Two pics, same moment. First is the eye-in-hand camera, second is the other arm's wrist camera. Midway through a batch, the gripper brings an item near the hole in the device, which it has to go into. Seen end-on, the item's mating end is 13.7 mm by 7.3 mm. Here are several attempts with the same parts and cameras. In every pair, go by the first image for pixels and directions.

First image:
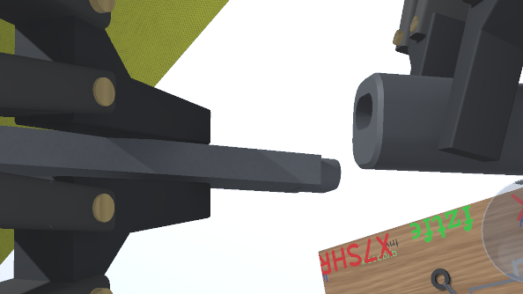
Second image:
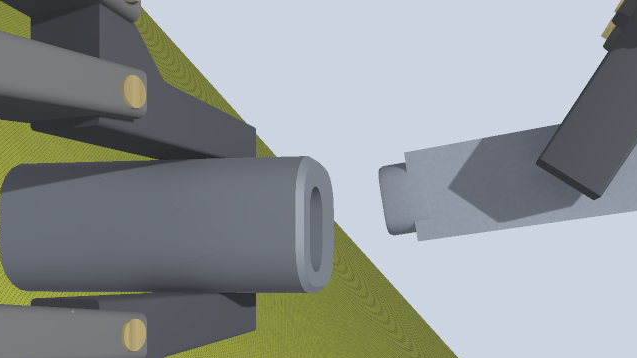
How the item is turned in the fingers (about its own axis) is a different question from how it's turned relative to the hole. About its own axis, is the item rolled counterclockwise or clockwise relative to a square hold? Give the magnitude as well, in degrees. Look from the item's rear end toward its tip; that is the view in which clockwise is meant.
6° counterclockwise

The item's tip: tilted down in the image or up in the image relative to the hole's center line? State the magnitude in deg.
2° down

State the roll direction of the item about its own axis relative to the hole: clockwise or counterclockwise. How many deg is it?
7° counterclockwise

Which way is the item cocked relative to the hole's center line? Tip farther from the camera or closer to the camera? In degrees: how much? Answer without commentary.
8° farther

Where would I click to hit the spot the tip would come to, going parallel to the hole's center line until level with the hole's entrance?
(368, 178)

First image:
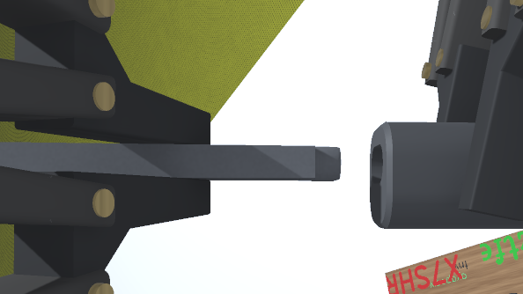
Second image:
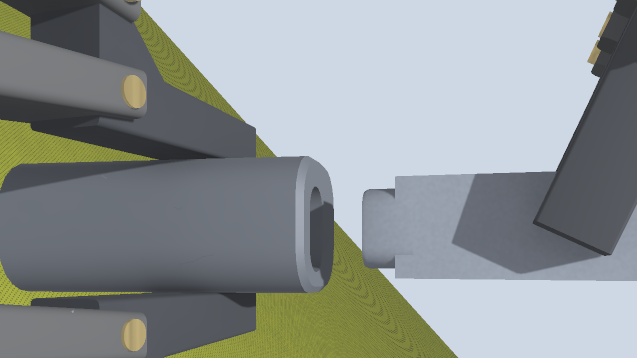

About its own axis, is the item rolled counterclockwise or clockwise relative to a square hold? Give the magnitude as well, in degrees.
0°

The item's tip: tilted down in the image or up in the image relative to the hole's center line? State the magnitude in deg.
0°

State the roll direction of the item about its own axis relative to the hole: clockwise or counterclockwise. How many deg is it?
0°

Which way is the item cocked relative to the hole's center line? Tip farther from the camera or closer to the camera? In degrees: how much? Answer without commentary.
0°

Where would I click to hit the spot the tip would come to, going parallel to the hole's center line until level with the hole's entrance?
(376, 164)

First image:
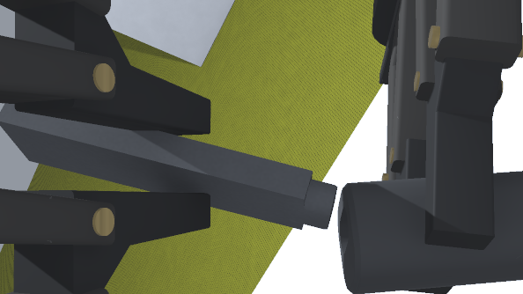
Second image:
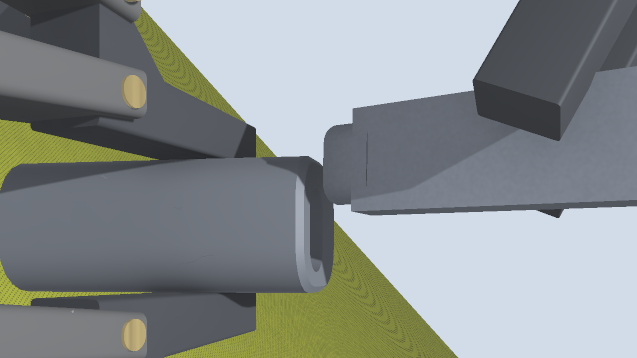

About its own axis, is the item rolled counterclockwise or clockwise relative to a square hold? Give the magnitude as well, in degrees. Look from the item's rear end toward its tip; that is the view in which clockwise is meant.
25° counterclockwise

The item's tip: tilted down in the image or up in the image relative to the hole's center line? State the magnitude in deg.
19° down

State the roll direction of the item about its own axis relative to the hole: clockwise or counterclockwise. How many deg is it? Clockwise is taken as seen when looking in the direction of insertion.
2° clockwise

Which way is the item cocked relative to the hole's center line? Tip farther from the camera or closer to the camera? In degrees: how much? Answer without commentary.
8° closer

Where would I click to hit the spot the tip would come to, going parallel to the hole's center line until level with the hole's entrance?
(348, 207)

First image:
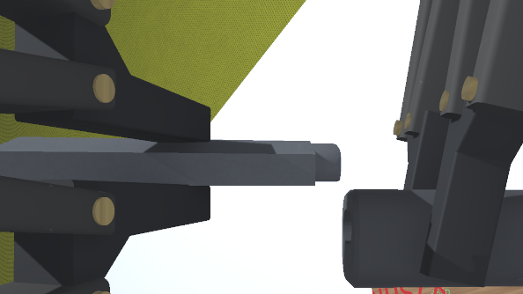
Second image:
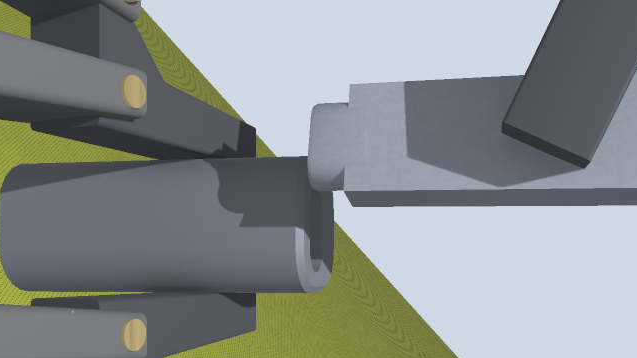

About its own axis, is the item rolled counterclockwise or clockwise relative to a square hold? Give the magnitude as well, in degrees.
15° clockwise

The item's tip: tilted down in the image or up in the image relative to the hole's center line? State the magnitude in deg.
0°

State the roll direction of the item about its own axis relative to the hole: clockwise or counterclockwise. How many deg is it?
15° clockwise

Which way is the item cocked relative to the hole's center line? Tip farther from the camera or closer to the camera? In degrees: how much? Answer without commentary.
0°

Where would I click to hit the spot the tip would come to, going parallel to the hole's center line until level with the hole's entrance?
(354, 162)
